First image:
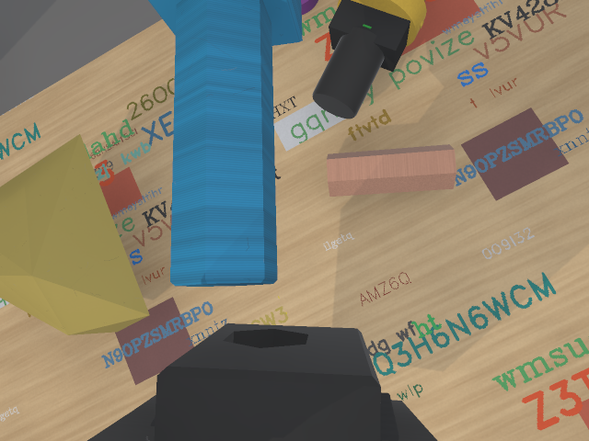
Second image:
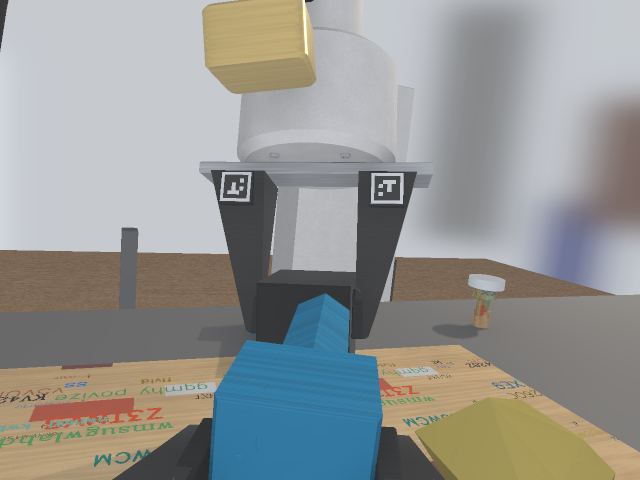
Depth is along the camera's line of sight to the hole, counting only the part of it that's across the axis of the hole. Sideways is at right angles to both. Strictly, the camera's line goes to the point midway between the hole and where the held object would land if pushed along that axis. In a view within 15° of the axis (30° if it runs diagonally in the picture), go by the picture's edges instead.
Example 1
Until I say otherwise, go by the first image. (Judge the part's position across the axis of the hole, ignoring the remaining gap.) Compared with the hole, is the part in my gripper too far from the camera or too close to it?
It's too close to the camera.

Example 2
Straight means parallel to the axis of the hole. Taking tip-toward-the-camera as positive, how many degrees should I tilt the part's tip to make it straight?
-7 degrees

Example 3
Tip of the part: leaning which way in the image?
Right

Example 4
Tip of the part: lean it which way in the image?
Left

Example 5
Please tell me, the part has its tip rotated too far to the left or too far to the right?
Too far to the right.

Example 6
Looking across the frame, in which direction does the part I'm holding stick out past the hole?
To the left.

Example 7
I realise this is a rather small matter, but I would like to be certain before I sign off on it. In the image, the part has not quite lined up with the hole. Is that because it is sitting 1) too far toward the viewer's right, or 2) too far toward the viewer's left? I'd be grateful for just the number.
2
